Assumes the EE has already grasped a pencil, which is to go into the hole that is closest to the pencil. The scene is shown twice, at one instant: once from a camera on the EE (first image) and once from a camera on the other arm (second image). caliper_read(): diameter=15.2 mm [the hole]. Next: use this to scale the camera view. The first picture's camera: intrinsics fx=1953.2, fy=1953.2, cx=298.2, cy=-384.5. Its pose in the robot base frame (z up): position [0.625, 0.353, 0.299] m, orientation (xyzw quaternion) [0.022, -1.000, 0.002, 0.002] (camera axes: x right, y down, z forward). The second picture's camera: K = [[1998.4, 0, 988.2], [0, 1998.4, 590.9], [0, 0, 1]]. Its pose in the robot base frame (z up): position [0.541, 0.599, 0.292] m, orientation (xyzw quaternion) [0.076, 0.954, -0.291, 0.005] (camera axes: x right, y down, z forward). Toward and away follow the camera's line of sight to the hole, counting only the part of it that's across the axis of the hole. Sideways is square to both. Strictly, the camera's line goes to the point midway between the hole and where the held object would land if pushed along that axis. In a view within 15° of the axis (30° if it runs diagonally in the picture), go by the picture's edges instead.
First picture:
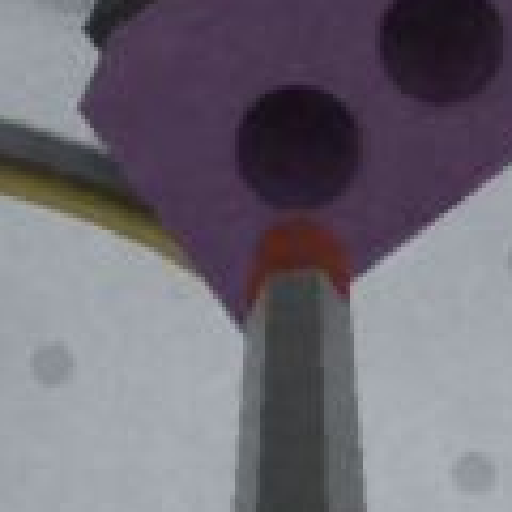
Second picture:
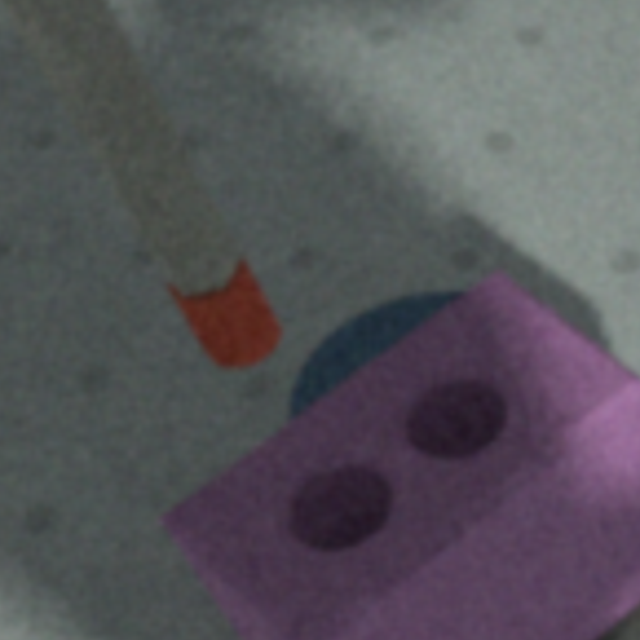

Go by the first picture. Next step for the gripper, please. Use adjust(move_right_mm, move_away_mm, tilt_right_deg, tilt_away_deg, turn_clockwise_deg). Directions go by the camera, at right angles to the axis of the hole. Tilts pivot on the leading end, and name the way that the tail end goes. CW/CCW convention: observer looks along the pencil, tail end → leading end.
adjust(0.1, -1.4, 0, 0, 0)
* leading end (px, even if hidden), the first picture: (298, 262)
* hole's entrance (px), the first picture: (298, 150)
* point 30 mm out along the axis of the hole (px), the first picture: (299, 229)
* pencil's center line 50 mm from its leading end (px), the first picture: (298, 483)
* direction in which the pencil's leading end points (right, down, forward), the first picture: [0.00, 0.00, 1.00]
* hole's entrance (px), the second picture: (338, 503)
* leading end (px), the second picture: (246, 344)
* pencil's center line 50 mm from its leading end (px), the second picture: (75, 39)
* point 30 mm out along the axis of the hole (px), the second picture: (264, 368)
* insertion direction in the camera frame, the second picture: [0.05, 0.55, 0.83]
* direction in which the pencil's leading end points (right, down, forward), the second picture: [0.06, 0.55, 0.83]
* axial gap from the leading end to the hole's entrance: 36.4 mm
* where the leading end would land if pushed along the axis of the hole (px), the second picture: (338, 511)
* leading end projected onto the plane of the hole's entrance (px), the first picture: (297, 162)
